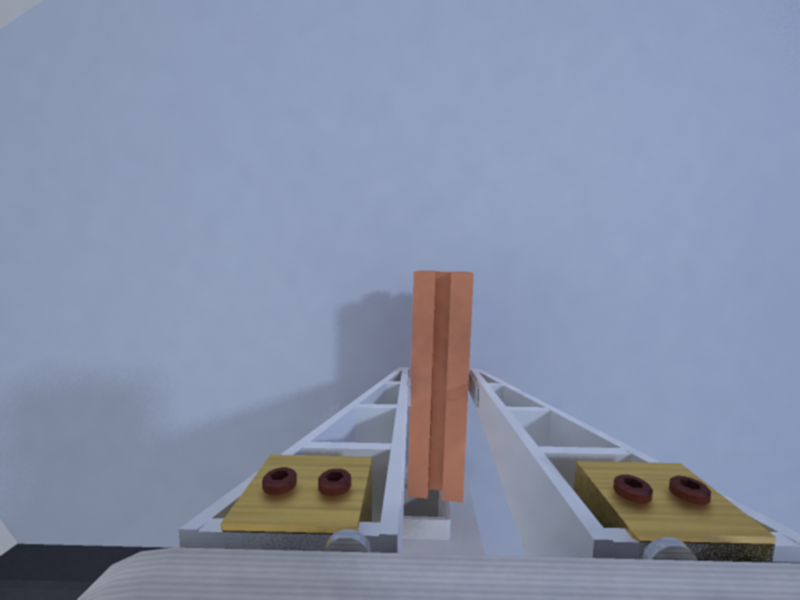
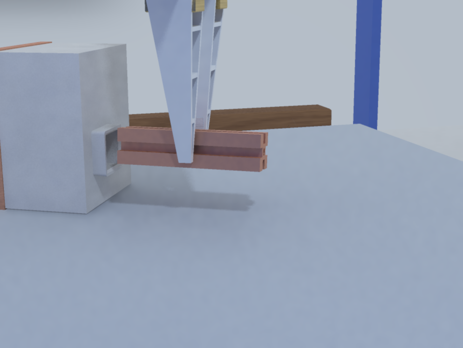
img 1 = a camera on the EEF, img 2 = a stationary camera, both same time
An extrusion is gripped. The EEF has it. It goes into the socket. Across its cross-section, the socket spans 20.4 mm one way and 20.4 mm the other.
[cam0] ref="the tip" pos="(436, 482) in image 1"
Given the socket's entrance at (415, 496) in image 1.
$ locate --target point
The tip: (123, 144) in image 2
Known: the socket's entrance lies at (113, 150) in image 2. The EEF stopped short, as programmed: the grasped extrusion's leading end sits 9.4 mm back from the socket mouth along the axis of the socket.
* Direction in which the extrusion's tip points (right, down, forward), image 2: [-0.97, -0.06, 0.23]
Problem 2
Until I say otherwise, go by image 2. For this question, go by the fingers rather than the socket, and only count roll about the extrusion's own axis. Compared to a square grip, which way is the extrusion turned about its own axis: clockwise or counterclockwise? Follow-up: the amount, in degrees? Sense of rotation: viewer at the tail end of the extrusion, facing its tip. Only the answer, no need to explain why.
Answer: Clockwise, 7 deg
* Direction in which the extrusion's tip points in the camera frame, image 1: [-0.03, 0.99, 0.11]
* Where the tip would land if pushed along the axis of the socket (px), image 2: (108, 143)
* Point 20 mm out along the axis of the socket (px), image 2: (146, 151)
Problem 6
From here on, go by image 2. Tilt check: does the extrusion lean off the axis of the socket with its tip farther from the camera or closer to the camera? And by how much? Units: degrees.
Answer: 0 deg
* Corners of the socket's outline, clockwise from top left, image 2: (106, 135), (119, 129), (120, 163), (107, 171)
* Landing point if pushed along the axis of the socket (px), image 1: (435, 505)
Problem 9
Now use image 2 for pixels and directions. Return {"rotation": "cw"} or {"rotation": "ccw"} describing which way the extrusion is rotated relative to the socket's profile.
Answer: {"rotation": "cw"}
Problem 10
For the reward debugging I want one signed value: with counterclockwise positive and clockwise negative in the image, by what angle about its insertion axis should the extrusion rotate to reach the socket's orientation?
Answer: 7°
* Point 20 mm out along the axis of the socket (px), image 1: (416, 449)
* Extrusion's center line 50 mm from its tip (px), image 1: (441, 356)
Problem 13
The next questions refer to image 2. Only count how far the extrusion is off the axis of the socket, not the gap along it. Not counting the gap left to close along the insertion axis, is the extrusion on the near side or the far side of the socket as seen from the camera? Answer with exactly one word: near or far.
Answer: near
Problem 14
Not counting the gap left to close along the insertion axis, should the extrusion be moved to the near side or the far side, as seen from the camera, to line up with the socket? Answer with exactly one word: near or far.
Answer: far
